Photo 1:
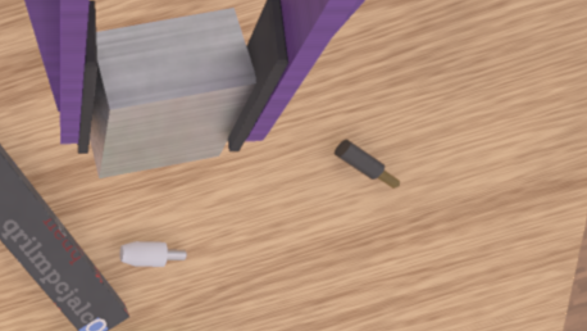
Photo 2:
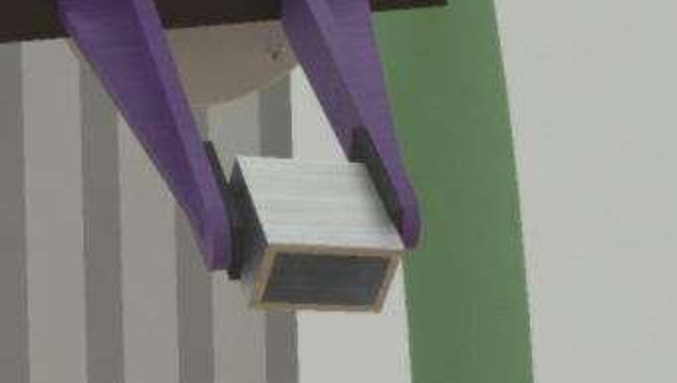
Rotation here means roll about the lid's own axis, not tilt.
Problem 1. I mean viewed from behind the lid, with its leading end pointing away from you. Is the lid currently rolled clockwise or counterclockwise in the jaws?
Counterclockwise
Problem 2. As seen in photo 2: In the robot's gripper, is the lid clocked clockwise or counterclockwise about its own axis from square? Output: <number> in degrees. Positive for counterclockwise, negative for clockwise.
-11
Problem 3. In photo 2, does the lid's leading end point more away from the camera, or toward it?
Toward
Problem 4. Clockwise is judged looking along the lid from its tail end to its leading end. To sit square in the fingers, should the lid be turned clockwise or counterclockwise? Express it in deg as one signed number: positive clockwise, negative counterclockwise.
11
